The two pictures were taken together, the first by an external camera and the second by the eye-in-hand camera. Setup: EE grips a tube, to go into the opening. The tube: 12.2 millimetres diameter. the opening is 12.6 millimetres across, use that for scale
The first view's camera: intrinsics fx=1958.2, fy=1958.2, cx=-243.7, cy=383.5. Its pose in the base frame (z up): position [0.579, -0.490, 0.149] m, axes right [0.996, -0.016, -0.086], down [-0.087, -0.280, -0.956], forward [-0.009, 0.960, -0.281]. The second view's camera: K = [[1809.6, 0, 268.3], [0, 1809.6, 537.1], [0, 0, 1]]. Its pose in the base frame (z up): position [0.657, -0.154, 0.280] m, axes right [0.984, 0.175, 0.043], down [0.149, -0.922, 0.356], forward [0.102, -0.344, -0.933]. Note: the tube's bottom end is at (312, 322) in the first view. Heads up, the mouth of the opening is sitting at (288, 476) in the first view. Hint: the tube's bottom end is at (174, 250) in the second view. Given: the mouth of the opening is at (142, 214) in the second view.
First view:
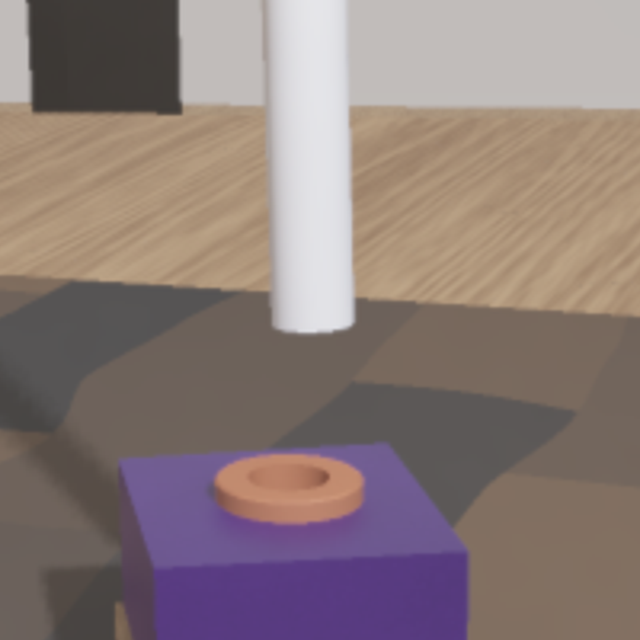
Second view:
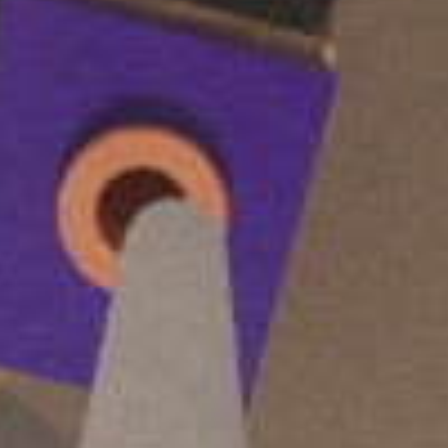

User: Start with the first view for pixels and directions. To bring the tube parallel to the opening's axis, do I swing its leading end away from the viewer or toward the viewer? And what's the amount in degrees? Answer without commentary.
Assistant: away, 2°

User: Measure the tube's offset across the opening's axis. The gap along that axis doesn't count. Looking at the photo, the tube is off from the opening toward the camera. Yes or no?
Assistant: No

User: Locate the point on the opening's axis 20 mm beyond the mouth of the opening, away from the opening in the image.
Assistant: (287, 354)

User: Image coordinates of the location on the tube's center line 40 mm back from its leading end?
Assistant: (305, 62)

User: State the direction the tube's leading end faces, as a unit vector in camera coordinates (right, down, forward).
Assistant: [0.10, 0.96, 0.24]

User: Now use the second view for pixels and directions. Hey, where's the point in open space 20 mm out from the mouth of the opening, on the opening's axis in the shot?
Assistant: (139, 245)

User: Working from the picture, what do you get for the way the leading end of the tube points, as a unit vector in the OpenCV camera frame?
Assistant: [-0.04, -0.32, 0.95]

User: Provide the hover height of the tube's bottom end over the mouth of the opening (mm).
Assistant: 24 mm

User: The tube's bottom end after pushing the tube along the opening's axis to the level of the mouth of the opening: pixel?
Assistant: (175, 212)

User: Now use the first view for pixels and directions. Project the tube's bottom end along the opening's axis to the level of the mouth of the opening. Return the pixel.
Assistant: (313, 472)

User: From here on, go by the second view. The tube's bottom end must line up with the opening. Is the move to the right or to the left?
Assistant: left

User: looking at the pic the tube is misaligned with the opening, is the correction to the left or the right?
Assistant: to the left
